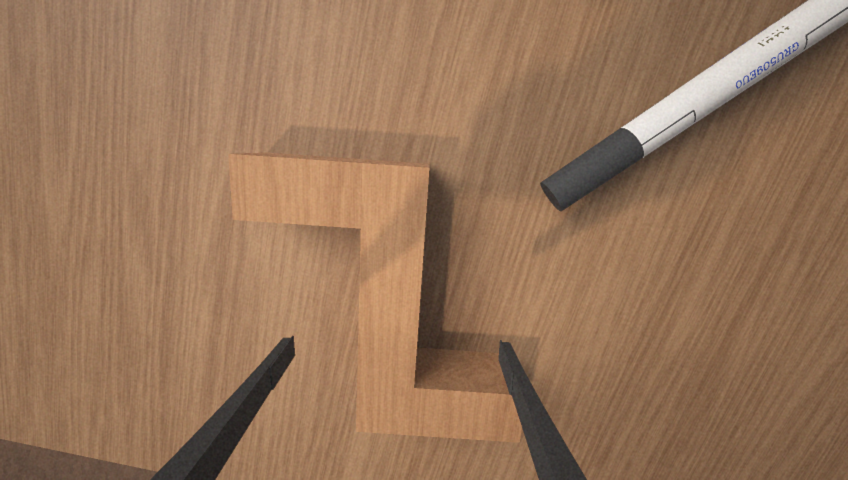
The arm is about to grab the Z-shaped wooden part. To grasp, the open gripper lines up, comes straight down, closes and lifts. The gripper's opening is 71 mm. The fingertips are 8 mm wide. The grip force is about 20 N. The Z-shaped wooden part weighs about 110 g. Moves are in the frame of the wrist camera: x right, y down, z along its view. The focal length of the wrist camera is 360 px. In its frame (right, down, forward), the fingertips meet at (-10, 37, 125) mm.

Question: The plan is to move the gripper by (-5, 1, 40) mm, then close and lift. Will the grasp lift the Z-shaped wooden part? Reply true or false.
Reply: true
